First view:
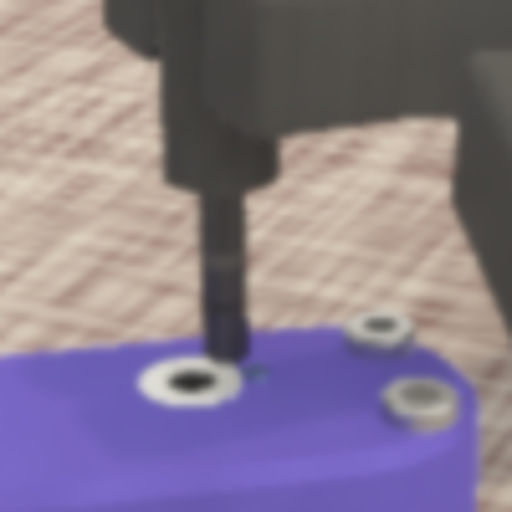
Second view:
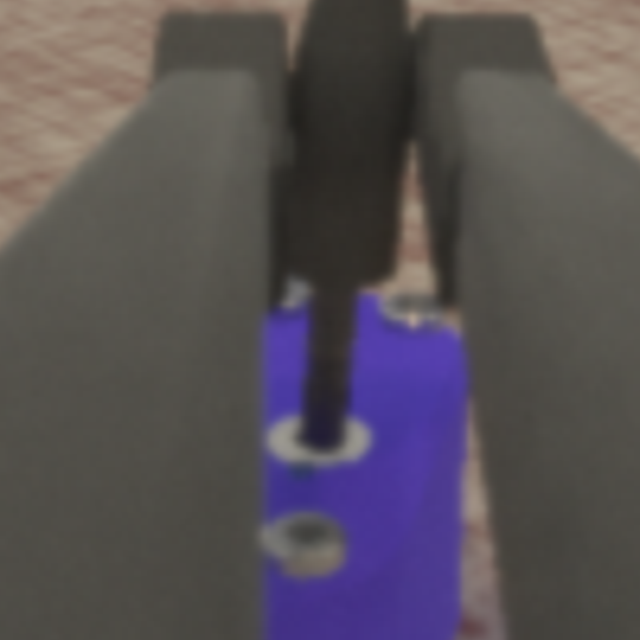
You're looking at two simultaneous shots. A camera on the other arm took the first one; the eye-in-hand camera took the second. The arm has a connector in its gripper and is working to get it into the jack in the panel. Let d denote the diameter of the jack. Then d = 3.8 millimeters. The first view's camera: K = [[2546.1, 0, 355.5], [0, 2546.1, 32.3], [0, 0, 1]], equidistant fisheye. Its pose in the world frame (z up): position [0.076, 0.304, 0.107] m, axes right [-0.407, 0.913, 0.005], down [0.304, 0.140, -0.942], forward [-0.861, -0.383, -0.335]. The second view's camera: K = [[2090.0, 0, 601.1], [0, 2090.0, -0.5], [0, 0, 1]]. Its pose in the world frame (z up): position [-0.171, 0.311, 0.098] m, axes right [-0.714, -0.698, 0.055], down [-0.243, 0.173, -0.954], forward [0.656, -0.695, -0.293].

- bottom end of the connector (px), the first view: [226, 359]
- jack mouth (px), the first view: [191, 382]
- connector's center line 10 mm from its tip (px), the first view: [222, 229]
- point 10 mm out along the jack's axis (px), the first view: [188, 254]
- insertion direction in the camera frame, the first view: [0.00, 0.94, 0.33]
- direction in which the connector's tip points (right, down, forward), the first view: [0.01, 0.96, 0.28]
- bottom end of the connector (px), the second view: [321, 446]
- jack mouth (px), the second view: [318, 439]
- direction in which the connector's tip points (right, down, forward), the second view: [-0.12, 0.95, 0.30]
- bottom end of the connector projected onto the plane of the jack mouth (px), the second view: [321, 459]
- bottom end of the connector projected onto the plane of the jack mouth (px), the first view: [226, 372]
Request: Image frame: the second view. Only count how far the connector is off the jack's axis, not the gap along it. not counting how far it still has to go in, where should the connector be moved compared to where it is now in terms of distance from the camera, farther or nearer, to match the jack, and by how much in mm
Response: farther, 2.9 mm
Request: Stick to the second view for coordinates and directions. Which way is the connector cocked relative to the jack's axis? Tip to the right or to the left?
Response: left
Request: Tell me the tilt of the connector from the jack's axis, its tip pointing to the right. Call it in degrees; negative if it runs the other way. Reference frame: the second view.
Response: -3.4
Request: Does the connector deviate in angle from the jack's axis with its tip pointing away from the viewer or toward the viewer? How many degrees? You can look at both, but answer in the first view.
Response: toward, 3.5°
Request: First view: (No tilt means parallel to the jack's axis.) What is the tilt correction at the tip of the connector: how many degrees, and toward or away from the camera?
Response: 3.5° away from the camera
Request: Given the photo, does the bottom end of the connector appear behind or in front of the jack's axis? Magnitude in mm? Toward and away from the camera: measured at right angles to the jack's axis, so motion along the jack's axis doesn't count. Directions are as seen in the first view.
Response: behind, 1.4 mm
